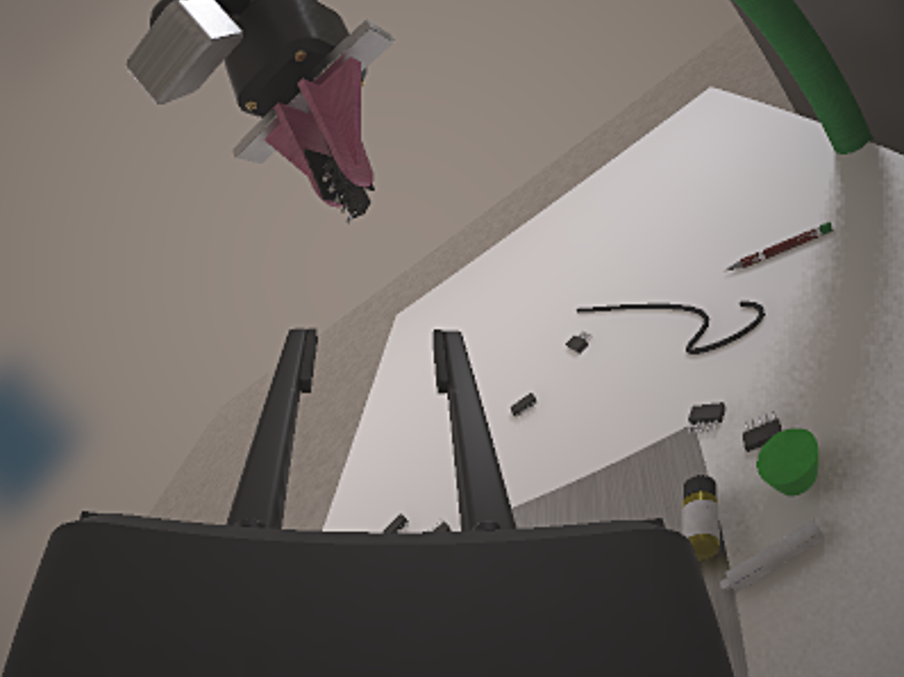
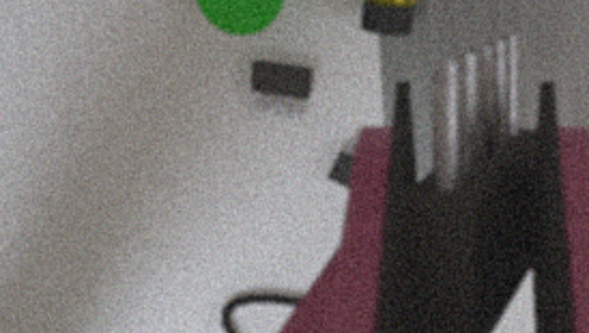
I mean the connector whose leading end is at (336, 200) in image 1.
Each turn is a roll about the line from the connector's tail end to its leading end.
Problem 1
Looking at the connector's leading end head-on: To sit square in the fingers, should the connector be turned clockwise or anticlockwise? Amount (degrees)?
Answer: 15 degrees anticlockwise
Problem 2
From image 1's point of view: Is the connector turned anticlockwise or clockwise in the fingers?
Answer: clockwise
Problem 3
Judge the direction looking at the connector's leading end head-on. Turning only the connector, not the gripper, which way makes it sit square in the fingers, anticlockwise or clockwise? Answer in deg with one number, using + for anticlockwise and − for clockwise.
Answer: 15
